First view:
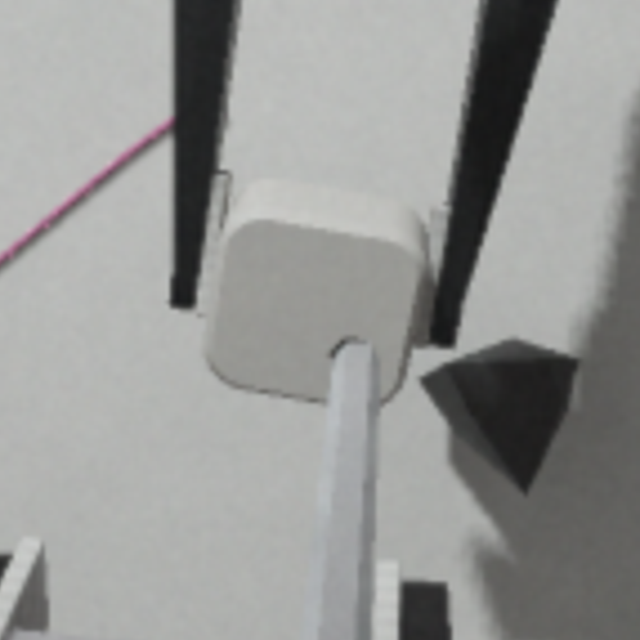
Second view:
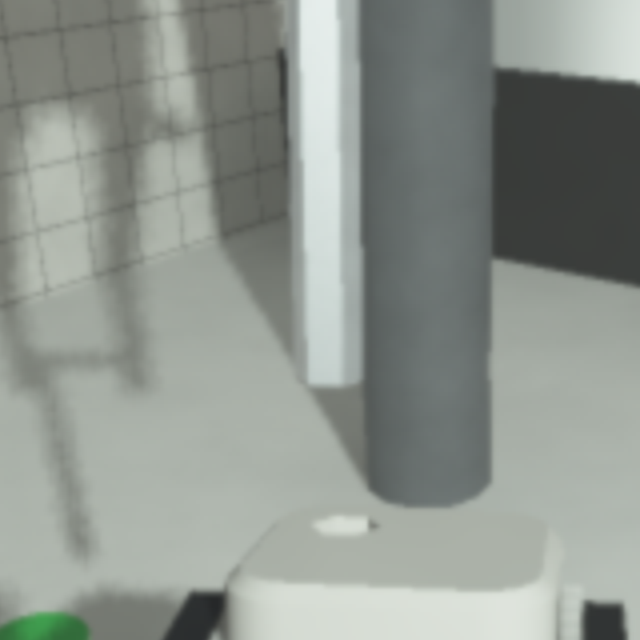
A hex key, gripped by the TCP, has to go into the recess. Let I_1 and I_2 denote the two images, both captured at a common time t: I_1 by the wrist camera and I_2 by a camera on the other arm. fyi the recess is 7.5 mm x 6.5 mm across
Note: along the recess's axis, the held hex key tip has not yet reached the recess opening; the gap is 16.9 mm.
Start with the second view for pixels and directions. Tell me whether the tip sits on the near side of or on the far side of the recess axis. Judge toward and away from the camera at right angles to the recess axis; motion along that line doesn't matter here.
Near side
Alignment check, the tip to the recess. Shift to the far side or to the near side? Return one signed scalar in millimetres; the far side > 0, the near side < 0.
+7.1
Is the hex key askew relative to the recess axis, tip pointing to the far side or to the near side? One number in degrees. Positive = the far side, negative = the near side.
+3
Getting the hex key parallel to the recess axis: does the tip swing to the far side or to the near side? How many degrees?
Near side, 3°
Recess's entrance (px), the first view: [351, 357]
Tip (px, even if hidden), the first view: [357, 360]
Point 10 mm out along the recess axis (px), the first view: [349, 384]
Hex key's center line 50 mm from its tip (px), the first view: [344, 526]
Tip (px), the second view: [328, 382]
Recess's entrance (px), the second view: [345, 525]
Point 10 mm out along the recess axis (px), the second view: [345, 435]
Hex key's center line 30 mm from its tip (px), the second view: [323, 69]
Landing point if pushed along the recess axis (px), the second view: [330, 544]
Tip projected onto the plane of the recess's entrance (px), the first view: [361, 315]
